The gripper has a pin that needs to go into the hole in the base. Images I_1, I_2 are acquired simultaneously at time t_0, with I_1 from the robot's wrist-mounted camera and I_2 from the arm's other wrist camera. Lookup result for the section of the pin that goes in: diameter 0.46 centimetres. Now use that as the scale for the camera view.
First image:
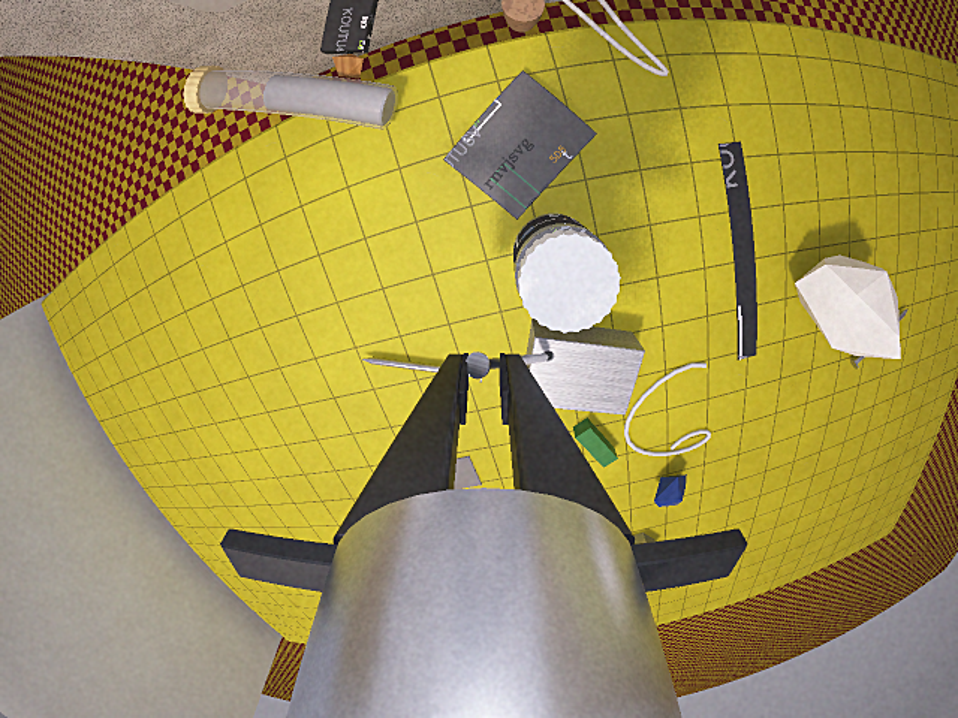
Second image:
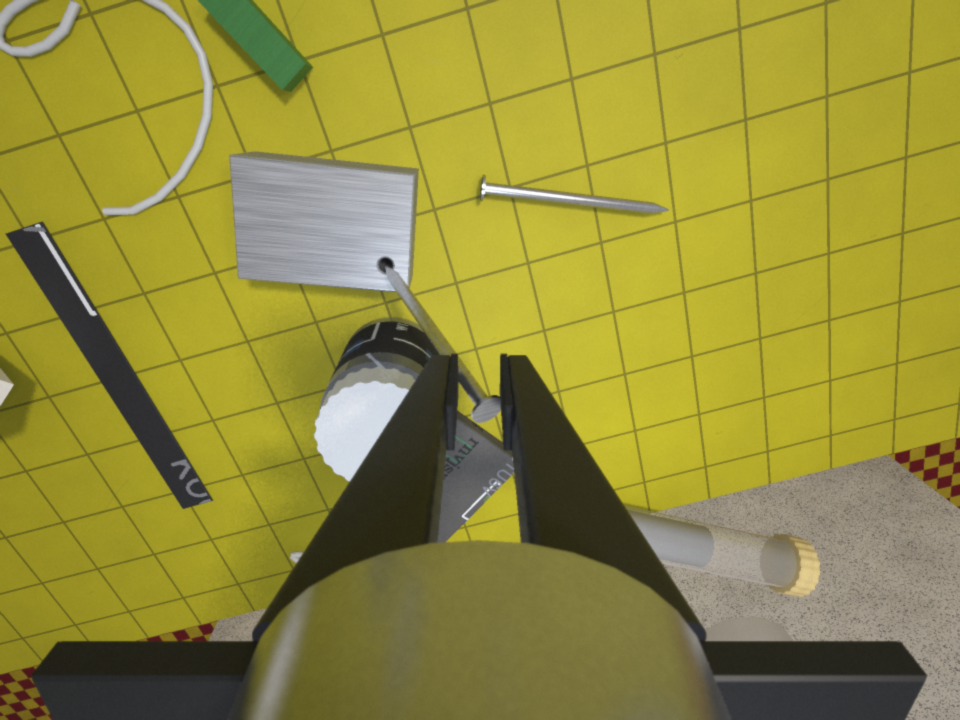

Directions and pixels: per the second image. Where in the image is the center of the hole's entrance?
(385,265)
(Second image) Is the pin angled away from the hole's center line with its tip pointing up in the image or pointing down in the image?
Up
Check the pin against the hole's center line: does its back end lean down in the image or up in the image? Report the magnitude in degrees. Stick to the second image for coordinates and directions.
Down, 20.7 degrees
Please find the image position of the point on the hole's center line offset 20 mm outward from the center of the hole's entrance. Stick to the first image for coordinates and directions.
(551,373)
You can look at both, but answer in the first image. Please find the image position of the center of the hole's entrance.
(548,356)
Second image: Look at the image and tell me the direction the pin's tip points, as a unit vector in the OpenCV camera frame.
[-0.48, -0.64, 0.59]
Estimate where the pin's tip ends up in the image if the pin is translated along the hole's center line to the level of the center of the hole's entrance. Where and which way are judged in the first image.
(547,356)
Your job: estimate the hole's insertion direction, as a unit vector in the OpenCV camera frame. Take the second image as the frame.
[-0.05, -0.40, 0.92]
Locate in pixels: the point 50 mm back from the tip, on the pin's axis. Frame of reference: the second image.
(446,351)
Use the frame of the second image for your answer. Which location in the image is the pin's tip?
(385,266)
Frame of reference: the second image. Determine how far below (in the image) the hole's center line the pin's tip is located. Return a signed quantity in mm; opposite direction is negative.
0
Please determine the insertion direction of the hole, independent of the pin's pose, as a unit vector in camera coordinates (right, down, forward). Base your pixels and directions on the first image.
[0.05, -0.45, 0.89]
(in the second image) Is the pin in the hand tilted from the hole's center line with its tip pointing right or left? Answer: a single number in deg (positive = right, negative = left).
-26.3
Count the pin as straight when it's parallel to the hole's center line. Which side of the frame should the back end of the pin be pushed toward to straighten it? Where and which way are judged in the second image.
Left
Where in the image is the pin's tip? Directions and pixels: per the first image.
(548,357)
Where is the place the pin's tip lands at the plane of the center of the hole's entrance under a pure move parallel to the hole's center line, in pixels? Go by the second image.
(386,265)
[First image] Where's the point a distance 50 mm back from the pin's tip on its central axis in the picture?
(508,361)
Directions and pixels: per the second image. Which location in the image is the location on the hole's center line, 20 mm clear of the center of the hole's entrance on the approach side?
(379,279)
